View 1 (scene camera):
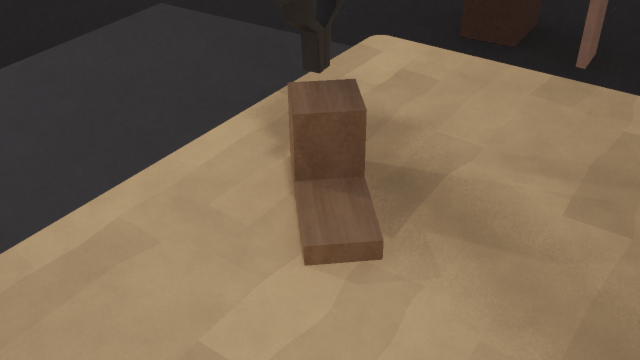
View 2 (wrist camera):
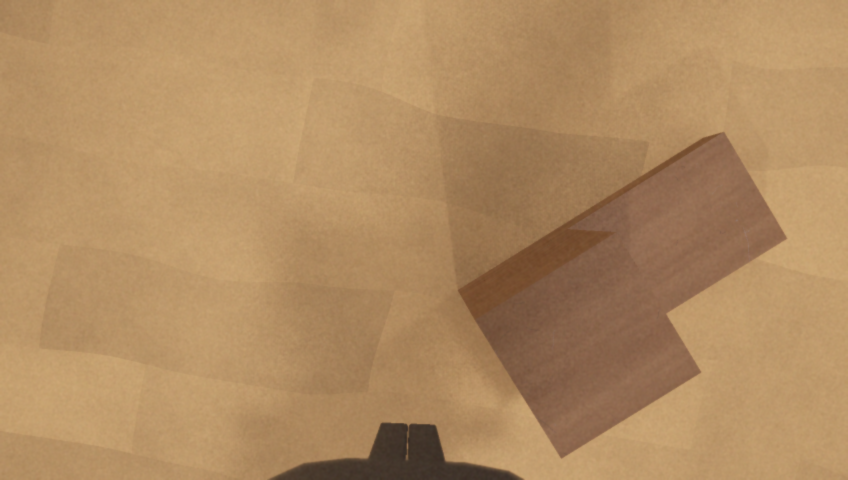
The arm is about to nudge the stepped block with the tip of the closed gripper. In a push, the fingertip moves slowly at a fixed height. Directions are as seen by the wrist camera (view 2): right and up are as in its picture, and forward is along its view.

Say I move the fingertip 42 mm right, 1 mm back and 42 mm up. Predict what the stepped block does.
It slides, and turns clockwise by about 20° (seen from above).

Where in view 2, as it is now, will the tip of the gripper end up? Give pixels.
(563, 293)

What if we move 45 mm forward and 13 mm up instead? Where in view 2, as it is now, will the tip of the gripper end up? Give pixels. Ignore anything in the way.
(411, 360)

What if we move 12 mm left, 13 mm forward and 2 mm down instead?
(369, 439)

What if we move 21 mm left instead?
(330, 447)
